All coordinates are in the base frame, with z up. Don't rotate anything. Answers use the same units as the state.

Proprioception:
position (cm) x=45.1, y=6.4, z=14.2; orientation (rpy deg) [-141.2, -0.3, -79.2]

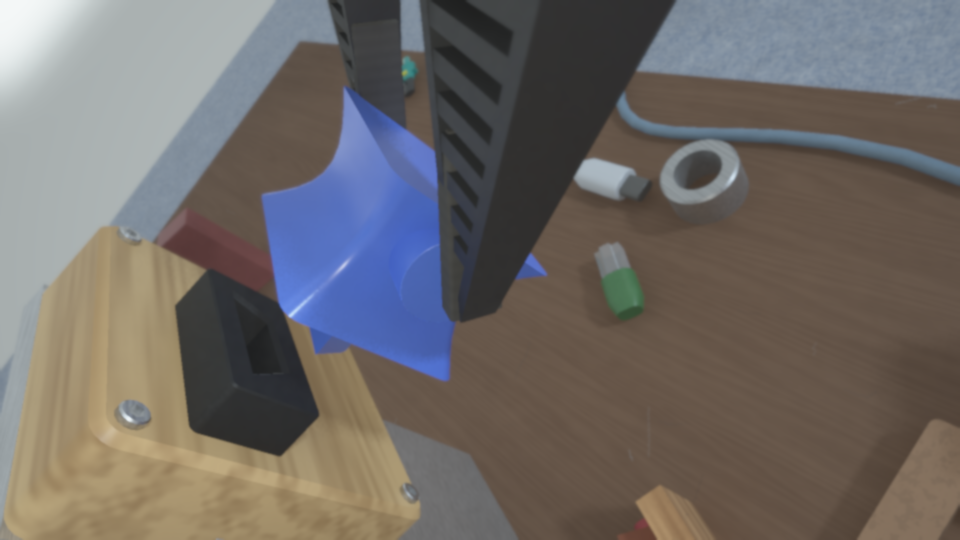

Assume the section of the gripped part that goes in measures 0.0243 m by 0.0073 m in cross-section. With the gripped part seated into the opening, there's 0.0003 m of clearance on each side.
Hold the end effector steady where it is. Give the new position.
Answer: x=45.1, y=6.4, z=14.2
